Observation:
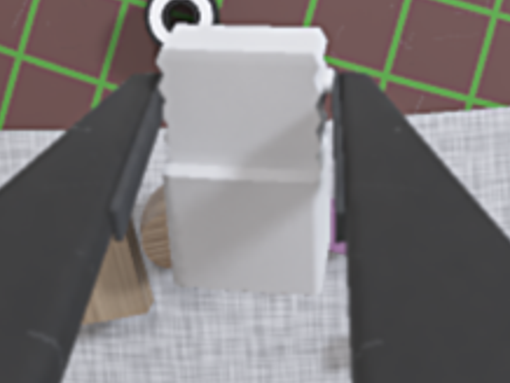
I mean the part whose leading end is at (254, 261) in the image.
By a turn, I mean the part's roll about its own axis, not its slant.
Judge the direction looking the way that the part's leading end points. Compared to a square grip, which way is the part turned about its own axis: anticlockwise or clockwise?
Clockwise

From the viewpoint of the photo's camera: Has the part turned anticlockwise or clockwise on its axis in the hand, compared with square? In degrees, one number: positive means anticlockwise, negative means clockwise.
-5

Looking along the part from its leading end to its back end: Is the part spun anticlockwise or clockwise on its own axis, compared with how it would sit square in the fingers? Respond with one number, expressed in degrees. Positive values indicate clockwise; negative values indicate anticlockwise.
-5

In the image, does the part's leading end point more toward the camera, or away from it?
Away
